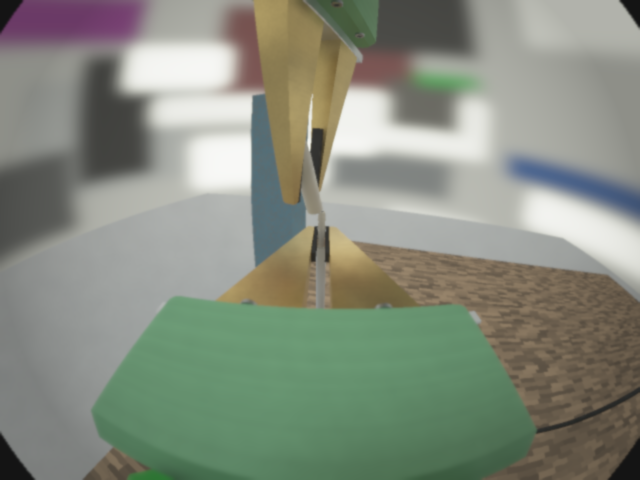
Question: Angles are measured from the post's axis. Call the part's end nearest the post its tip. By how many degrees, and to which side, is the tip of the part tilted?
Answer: 12° to the right

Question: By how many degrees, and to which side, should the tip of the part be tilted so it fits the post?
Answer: 12° to the left

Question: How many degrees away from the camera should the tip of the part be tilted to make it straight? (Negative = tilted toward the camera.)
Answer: -16°

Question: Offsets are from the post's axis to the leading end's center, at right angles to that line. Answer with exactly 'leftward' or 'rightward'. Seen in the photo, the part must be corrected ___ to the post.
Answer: rightward

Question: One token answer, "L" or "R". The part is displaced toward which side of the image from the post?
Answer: L
